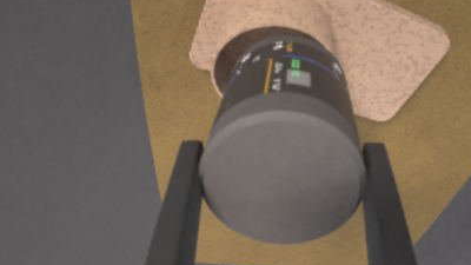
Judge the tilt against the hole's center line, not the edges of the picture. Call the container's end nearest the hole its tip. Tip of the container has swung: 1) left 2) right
2
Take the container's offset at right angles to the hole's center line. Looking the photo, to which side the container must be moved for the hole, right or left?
Left
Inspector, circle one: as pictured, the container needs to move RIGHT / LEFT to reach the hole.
Left
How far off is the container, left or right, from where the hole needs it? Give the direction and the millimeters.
6.0 mm right
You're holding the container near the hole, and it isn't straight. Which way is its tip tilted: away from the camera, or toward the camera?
away
